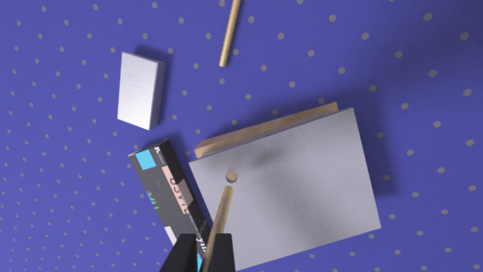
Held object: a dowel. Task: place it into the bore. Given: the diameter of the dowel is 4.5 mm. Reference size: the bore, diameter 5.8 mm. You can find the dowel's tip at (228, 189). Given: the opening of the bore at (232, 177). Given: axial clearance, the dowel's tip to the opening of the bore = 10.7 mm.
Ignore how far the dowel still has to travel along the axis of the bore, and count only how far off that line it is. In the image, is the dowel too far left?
Yes
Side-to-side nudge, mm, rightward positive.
1.0 mm
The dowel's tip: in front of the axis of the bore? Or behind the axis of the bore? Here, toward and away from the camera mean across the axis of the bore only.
behind
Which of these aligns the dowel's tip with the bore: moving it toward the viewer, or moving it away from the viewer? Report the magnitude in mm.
toward, 1.4 mm
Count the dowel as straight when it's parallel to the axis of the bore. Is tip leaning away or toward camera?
toward
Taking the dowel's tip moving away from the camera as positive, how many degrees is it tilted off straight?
-14°
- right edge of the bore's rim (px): (237, 178)
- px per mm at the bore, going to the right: 2.0
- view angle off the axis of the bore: 23°
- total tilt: 15°
